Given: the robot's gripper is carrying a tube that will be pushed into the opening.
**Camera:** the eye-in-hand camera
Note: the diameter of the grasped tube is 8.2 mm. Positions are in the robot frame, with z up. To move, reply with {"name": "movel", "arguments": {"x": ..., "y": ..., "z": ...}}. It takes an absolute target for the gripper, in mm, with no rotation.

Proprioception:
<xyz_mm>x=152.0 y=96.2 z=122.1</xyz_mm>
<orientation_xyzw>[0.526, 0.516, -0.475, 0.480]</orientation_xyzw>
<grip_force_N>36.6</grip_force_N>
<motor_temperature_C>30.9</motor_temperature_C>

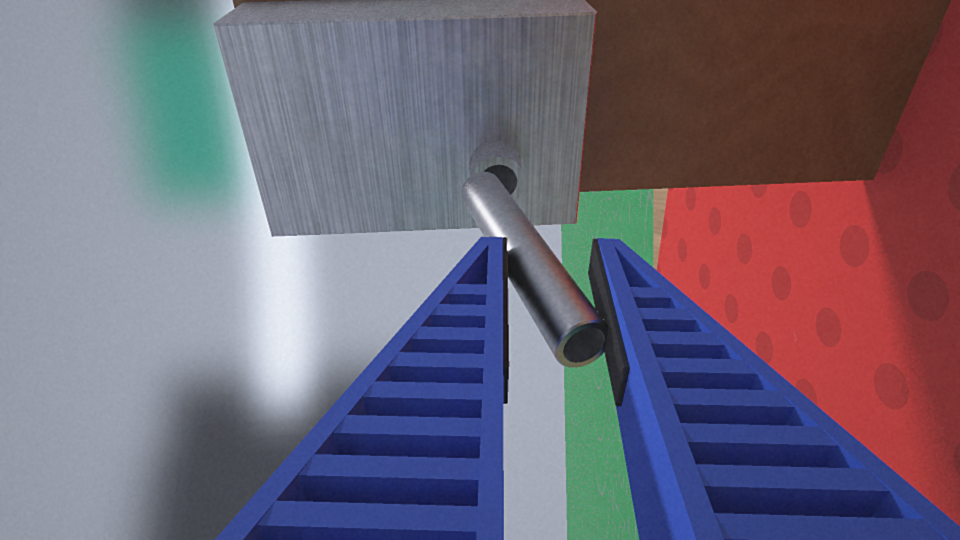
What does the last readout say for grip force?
36.6 N
